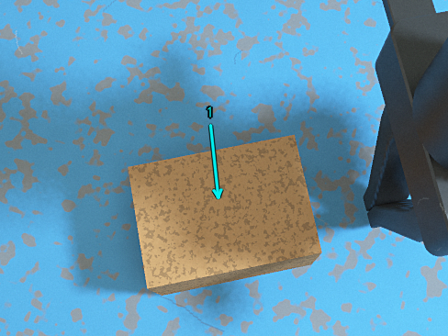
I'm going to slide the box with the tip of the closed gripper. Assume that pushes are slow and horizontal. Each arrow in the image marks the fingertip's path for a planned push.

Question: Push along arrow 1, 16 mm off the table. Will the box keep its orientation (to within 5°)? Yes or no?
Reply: Yes
